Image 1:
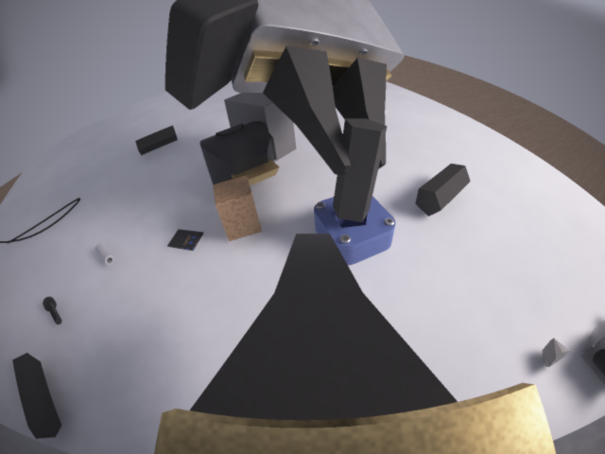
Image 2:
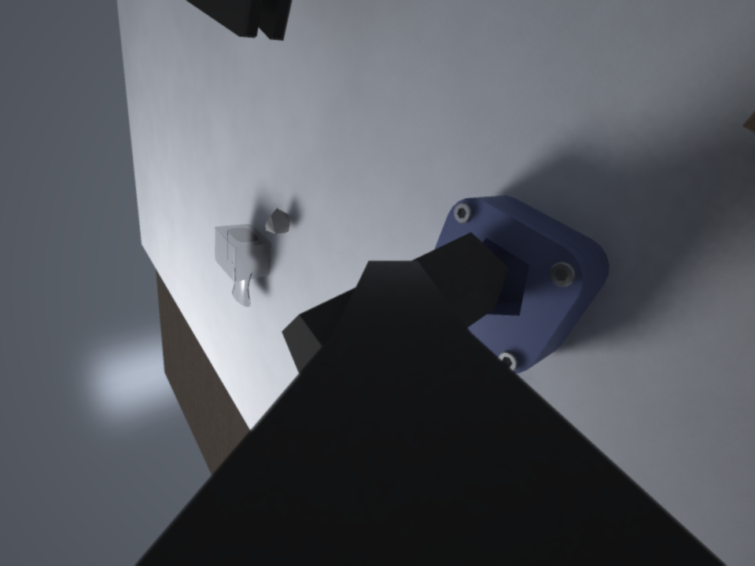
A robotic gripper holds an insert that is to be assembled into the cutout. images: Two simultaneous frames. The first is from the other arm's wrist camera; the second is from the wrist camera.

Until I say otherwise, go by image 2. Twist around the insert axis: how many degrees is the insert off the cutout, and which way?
14.6°, clockwise
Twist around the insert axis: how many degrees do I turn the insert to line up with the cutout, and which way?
14.6°, counterclockwise
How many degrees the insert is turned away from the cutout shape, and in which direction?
14.6° clockwise
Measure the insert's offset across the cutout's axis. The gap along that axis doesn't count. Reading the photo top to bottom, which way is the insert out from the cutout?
Toward the top
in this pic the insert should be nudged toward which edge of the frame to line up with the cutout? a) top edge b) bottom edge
b
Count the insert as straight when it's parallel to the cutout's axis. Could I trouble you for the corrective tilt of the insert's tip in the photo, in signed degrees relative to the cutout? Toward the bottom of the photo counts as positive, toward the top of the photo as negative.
+9.7°
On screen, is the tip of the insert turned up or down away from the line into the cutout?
up
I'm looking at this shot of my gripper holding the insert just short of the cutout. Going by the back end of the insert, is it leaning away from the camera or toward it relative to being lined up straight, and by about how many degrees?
Away from the camera, 6.2°
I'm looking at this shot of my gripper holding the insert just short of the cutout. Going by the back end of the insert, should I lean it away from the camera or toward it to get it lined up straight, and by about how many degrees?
Toward the camera, 6.2°
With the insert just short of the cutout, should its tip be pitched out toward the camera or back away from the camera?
Back away from the camera
